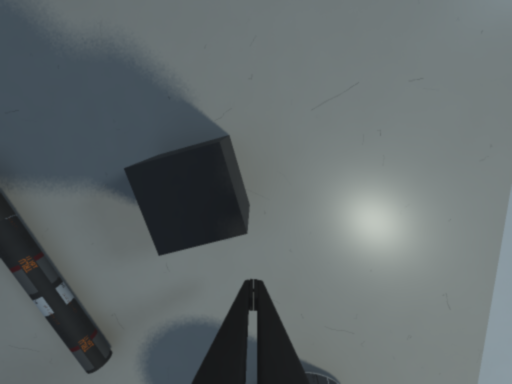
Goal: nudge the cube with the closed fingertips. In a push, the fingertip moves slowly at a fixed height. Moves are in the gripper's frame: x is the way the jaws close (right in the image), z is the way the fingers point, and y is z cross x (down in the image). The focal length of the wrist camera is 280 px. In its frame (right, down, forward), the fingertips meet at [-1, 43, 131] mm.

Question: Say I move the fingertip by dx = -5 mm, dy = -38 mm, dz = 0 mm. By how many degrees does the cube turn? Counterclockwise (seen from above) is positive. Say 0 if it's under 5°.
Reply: 22
